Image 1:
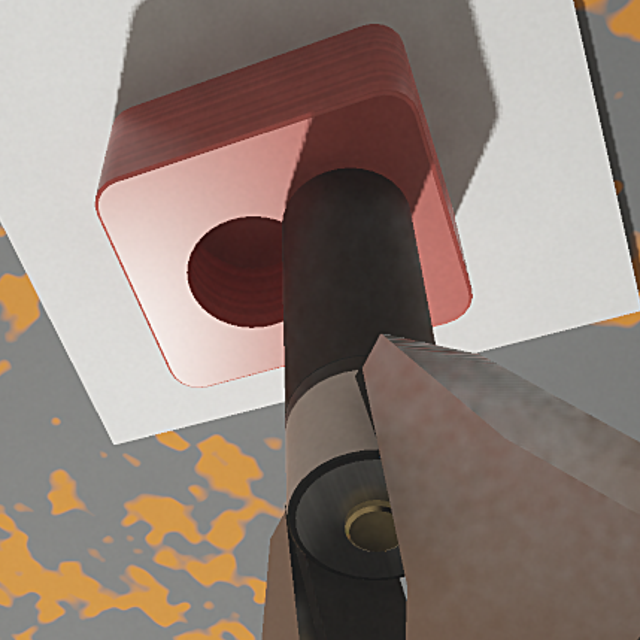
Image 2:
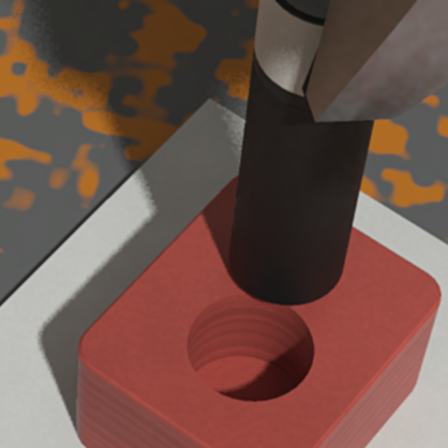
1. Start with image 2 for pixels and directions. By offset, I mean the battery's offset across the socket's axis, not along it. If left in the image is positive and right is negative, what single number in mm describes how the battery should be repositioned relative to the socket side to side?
+2.6 mm
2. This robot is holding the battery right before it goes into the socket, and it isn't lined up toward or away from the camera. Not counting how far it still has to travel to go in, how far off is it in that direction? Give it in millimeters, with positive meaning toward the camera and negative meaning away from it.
-12.6 mm
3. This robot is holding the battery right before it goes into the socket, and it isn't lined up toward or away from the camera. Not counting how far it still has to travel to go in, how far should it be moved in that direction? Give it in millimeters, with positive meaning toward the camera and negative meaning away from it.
+12.6 mm
